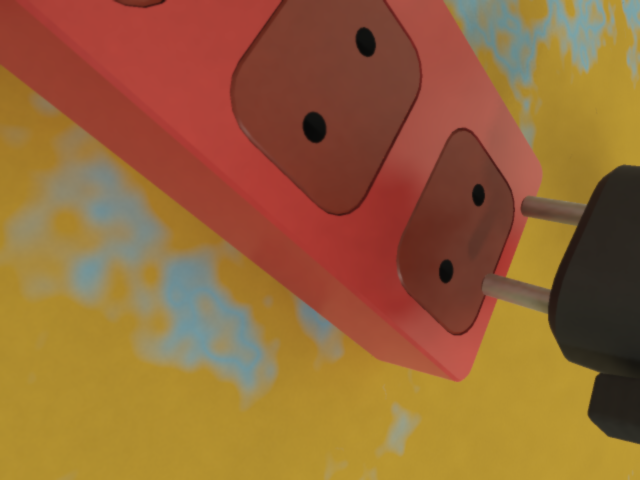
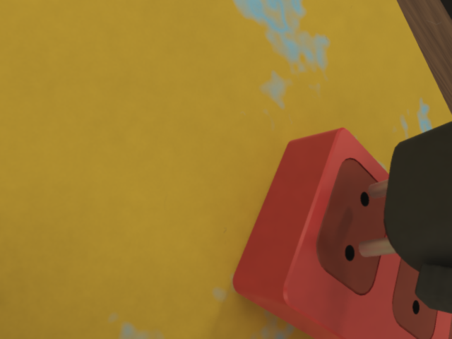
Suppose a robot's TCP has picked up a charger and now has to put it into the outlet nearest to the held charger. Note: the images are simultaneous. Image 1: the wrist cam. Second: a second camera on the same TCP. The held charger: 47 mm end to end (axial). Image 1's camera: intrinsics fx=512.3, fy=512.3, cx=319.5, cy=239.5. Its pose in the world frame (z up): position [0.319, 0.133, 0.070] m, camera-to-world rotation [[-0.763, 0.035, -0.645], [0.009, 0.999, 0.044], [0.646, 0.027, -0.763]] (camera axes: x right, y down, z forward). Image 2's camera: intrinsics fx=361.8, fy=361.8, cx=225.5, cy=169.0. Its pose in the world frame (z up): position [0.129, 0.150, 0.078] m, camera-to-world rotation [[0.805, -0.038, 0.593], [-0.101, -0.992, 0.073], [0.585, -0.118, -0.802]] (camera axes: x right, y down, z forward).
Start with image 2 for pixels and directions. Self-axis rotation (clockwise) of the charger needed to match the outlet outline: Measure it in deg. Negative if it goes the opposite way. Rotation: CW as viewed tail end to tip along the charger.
+1
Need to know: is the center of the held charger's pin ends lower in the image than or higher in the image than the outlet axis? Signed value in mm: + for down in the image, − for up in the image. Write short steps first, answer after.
Tip at (367, 219), outlet at (357, 225)
Gap along the axis ≈ 6.8 mm
Pushed straight in, it lands at (347, 219)
Its miss has a component of 5.6 px up in the image
Scale that way ≈ 3.27 px/mm
Offset = 5.6 / 3.27 = 1.7 mm
Final answer: -1.7
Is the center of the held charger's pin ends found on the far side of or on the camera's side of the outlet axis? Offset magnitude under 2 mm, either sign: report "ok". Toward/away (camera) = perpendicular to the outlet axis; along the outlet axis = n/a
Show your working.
Image 2: tip at (367, 219), outlet at (357, 225)
Image 1: tip at (505, 243), outlet at (462, 232)
Let g be the gap along the axis, d the offset away from image 2's camera, and s the offset downward in image 2
s ≈ -1.7 mm
In image 2 it looks 2.8 mm out along the axis: 0.83 g + 0.56 d = 2.8
In image 1 it looks 8.3 mm out along the axis: 0.83 g - 0.56 d + 0.05 s = 8.3
Solving: g = 6.7 mm, d = -5.0 mm
Final answer: Camera's side
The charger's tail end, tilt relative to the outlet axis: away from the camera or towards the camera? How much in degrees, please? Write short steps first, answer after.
If it were straight, the charger would be seen about 57° from end-on
It's seen about 52° from end-on
Its tail end leans 57 - 52 = 5° towards the camera, so its tip points away from the camera
Final answer: 5° towards
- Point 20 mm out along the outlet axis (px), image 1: (561, 233)
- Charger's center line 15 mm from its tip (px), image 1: (583, 261)
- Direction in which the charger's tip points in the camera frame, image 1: [-0.70, -0.21, 0.68]
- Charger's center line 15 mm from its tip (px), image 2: (414, 208)
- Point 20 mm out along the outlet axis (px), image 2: (422, 225)
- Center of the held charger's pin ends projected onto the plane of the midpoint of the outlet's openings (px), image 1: (475, 242)
